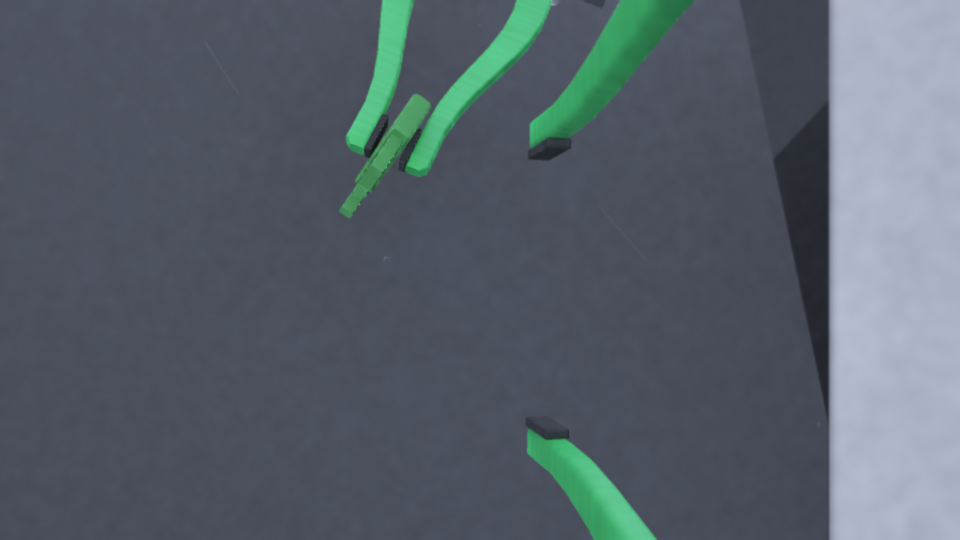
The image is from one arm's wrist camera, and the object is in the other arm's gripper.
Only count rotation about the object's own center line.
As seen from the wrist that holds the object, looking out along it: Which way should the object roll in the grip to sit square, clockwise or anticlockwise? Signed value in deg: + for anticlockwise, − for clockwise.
-18
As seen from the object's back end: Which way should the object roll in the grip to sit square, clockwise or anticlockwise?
Clockwise
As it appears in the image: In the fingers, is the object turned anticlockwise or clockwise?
Clockwise
